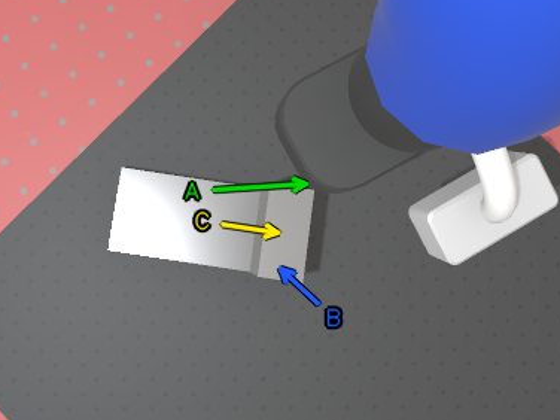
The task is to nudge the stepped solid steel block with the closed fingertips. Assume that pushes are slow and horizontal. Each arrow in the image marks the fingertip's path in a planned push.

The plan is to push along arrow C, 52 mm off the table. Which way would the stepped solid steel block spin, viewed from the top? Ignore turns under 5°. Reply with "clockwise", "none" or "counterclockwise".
none
